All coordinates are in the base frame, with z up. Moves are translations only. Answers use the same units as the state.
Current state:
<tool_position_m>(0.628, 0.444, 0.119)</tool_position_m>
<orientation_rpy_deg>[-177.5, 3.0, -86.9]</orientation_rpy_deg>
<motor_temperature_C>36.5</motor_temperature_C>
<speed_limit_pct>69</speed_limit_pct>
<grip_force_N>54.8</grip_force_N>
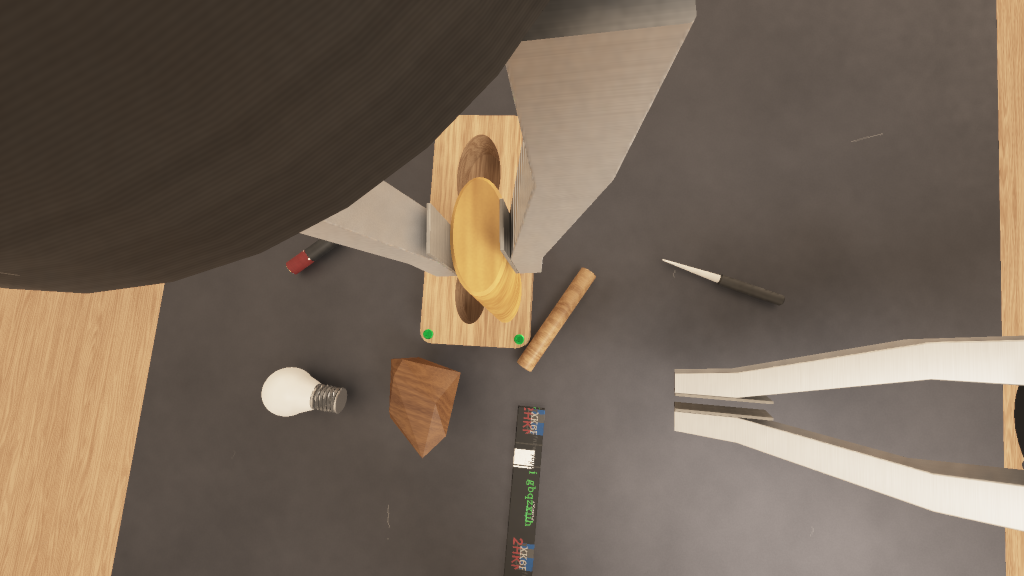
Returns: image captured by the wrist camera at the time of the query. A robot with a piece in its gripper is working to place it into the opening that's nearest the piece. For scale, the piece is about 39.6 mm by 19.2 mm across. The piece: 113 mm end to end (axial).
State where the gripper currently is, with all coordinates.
(0.628, 0.444, 0.119)
